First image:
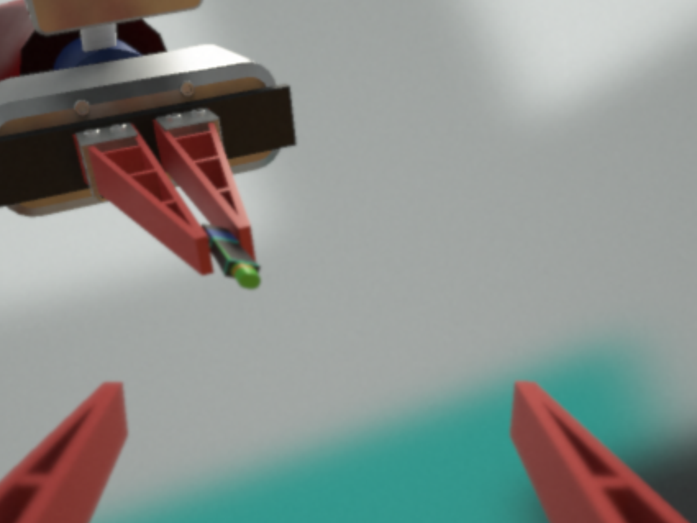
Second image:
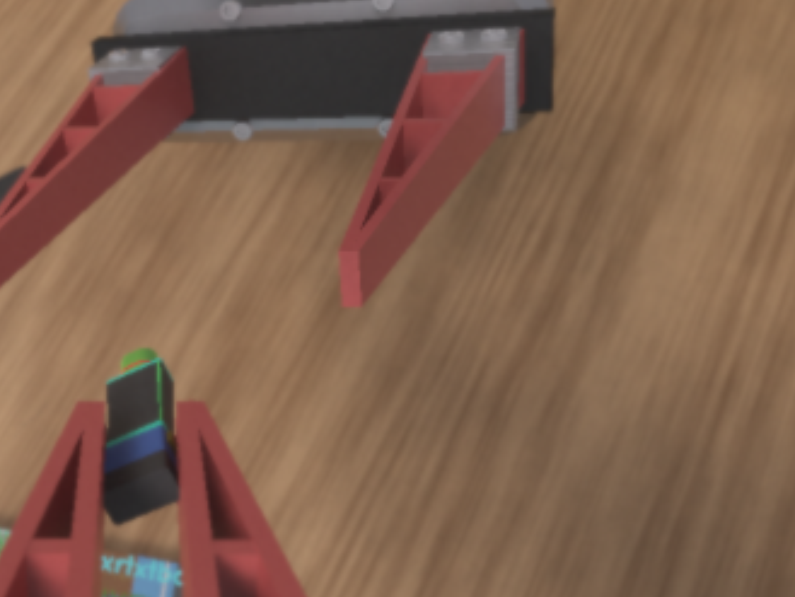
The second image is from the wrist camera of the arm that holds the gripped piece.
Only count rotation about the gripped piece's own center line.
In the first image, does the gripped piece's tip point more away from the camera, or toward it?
Toward

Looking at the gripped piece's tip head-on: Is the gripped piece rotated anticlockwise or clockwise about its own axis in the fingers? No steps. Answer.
Clockwise
